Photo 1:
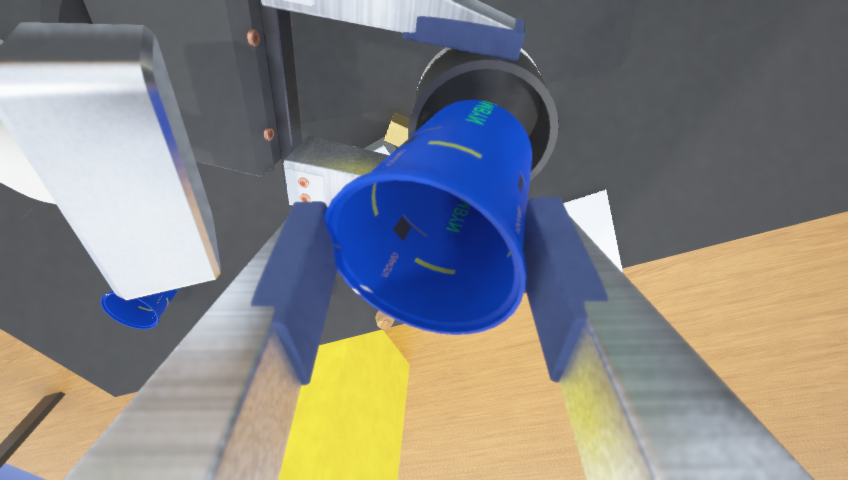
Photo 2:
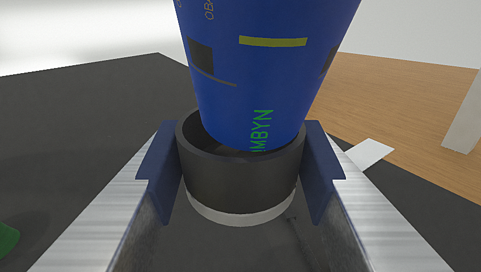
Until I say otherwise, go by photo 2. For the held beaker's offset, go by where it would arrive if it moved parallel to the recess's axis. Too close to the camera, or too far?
Too close.
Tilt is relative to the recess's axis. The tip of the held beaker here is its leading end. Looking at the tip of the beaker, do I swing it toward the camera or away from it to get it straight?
Toward
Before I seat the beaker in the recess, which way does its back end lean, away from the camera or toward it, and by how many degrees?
Toward the camera, by 15 degrees.
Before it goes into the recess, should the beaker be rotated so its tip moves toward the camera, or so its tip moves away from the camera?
It should be rotated so its tip moves toward the camera.
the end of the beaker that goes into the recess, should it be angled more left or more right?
right
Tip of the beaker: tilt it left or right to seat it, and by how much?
Right by 3°
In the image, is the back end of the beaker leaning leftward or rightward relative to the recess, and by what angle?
Rightward, 3°
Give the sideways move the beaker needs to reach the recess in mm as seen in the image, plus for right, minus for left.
-4 mm
